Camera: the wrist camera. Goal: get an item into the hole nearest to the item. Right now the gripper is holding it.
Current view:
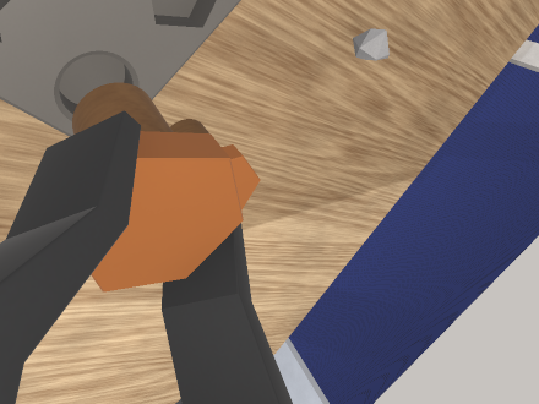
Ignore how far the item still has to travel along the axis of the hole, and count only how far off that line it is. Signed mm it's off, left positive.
-1.1 mm
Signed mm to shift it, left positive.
1.1 mm
